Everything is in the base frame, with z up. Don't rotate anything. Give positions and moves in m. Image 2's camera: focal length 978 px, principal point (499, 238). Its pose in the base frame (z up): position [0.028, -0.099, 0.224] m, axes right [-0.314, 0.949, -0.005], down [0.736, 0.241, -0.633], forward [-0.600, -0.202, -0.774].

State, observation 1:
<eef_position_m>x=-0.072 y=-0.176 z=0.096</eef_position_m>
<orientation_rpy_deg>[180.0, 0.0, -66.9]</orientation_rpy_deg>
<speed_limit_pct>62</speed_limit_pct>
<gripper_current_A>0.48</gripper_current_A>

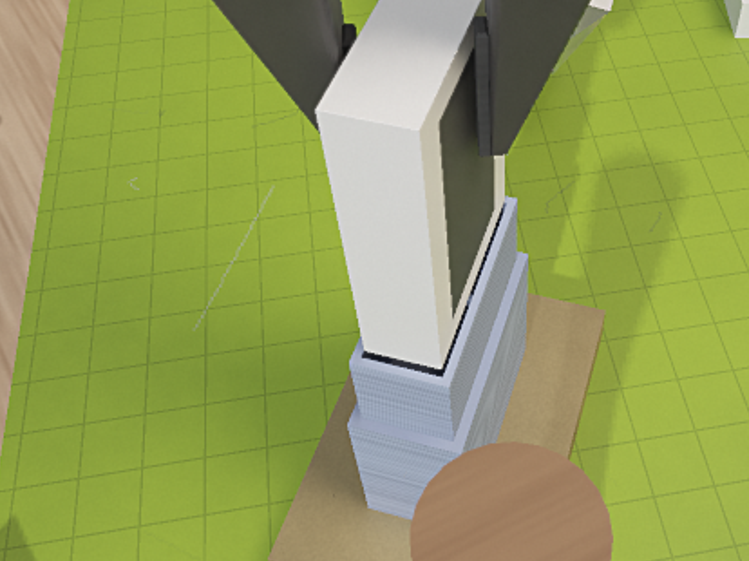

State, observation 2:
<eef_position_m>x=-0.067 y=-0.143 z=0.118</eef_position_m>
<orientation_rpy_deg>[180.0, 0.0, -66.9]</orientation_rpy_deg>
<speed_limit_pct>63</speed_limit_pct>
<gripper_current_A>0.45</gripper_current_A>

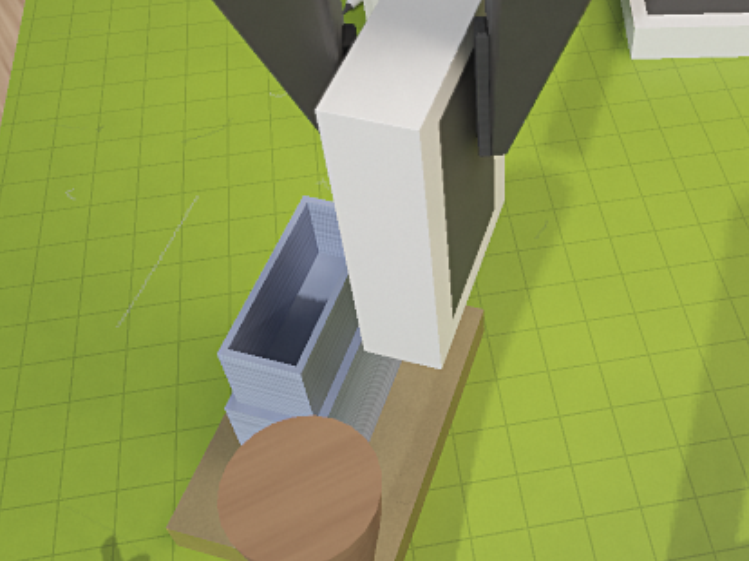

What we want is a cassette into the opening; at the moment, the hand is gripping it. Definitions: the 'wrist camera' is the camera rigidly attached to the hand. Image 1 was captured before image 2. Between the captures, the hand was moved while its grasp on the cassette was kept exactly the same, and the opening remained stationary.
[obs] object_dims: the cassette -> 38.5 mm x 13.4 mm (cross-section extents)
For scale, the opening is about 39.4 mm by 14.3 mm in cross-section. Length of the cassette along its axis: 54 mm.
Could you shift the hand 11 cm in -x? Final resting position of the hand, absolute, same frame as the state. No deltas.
x=-0.177 y=-0.143 z=0.118
